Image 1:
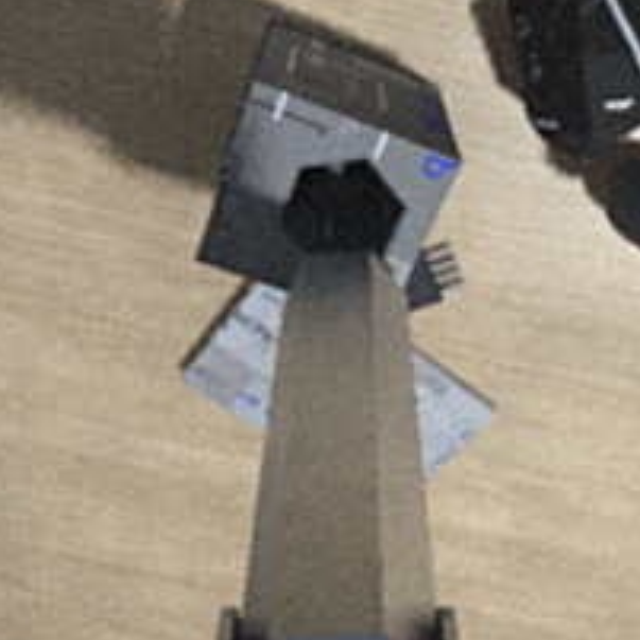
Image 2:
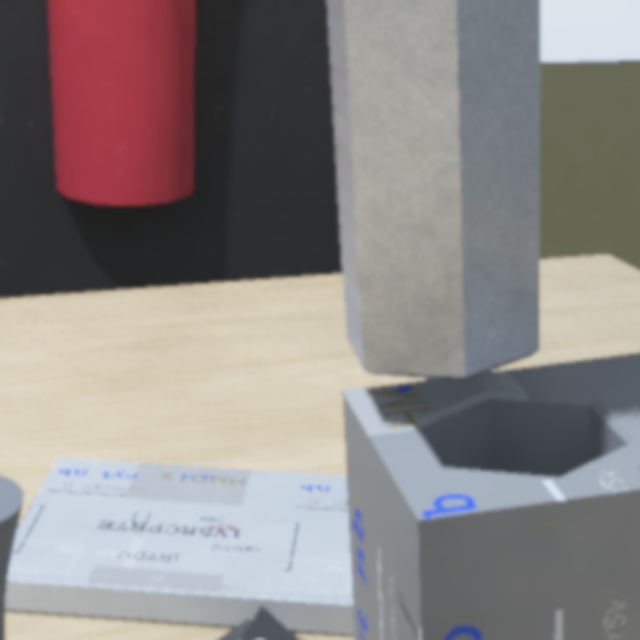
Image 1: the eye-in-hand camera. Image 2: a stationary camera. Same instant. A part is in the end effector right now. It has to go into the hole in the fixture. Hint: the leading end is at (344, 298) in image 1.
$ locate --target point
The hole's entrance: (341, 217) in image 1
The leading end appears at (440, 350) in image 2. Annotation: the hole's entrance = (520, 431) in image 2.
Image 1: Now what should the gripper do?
Turn the part 3° anticlockwise, as seen from its rear end. Shift the part 1 mm to the left and 21 mm toward the viewer. Then guide it straight in.
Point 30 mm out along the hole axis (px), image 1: (341, 265)
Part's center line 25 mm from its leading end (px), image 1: (343, 347)
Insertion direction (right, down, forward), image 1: [0.01, -0.55, 0.84]
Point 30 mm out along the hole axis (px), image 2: (522, 258)
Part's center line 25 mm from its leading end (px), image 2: (436, 210)
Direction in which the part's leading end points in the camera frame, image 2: [0.08, 0.90, 0.43]
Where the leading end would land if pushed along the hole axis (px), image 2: (441, 396)
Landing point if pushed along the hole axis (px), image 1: (344, 284)
